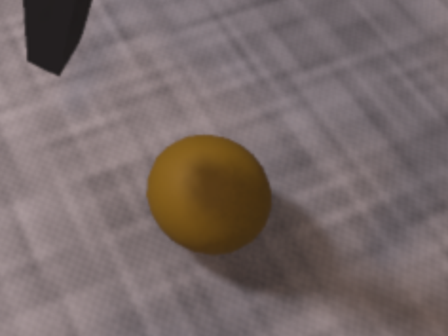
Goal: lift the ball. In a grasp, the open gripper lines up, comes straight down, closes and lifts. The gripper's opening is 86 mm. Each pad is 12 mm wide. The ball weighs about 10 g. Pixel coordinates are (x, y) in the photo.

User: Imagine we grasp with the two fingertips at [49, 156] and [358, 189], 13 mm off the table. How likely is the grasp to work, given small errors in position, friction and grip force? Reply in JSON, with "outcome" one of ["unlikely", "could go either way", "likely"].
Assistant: {"outcome": "likely"}
